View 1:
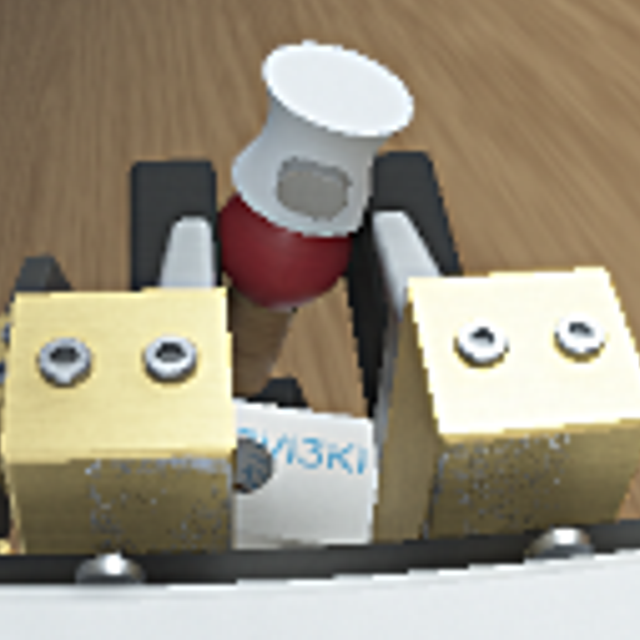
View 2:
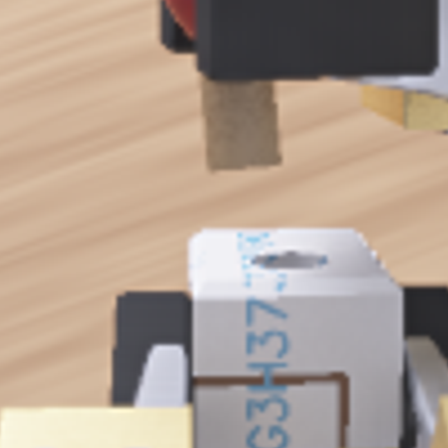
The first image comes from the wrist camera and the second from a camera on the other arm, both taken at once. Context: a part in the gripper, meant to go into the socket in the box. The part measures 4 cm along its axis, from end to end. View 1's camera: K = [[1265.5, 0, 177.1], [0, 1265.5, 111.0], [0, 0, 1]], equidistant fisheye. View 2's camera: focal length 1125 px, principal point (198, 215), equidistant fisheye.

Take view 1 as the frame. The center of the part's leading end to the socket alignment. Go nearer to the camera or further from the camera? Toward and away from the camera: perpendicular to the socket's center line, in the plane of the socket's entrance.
Nearer
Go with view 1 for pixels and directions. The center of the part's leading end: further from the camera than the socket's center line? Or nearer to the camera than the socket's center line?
Further
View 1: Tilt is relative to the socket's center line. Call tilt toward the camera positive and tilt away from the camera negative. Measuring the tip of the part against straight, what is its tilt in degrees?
+4°
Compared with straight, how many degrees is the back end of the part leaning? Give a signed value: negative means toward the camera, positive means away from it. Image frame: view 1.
+4°
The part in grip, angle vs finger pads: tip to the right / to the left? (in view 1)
Left
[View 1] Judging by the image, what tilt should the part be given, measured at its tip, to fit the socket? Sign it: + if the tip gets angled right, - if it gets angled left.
9°
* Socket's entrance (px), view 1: (237, 463)
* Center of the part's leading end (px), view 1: (234, 371)
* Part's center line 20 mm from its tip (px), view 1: (282, 243)
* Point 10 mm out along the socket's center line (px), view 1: (246, 410)
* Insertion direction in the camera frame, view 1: [-0.06, 0.79, 0.60]
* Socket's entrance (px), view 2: (289, 260)
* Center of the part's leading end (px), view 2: (244, 169)
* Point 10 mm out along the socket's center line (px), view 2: (289, 171)
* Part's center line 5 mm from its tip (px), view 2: (240, 122)
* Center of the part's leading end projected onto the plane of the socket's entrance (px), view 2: (246, 265)
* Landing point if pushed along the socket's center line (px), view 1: (226, 429)
